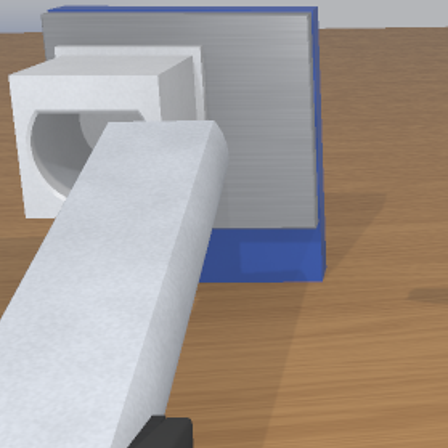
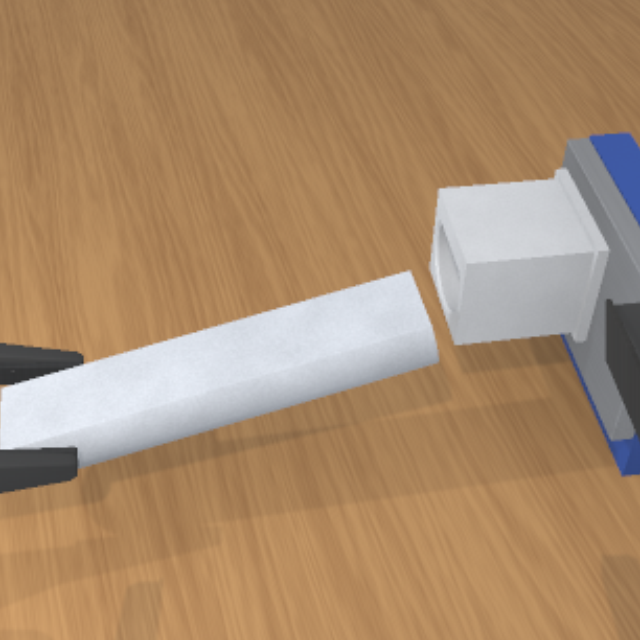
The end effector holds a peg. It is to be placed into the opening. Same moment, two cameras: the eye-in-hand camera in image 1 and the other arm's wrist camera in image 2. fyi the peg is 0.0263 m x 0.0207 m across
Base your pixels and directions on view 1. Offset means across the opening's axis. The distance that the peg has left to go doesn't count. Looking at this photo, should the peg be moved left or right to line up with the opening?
It should be moved left.
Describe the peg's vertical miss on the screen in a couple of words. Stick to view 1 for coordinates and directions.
Too far up
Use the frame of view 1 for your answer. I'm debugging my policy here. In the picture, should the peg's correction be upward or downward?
Downward
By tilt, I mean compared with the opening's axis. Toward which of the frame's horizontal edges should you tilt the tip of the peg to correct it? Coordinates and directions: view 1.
Toward the bottom edge
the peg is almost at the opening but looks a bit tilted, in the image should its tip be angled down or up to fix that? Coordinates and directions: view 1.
its tip should be angled down.
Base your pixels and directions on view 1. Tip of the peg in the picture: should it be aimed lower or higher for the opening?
lower
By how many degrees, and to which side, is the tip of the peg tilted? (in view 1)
3° to the left
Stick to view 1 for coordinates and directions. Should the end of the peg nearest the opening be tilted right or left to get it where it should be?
right
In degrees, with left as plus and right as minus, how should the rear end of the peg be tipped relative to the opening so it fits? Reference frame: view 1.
+3°
